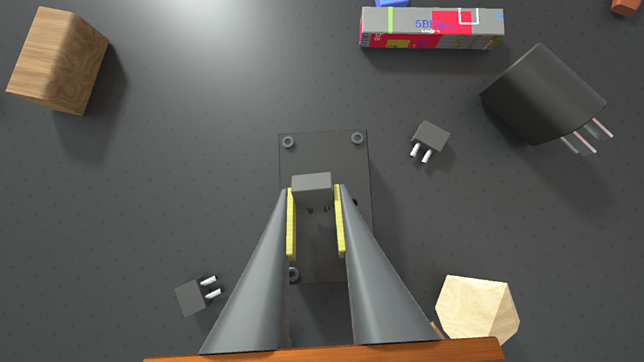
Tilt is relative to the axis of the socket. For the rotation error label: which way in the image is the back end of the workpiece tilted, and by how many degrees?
Left, 6°
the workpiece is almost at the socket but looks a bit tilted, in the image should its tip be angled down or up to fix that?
its tip should be angled up.
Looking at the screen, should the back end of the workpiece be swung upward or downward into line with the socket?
downward
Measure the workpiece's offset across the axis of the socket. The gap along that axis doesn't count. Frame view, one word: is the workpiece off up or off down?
down
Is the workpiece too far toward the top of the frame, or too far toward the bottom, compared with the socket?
Too far toward the bottom
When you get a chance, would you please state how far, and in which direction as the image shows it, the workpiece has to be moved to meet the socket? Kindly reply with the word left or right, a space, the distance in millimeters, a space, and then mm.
right 13.4 mm
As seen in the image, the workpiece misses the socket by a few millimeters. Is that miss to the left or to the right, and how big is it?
To the left, 13.4 mm
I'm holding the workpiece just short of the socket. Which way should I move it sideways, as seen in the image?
Right.
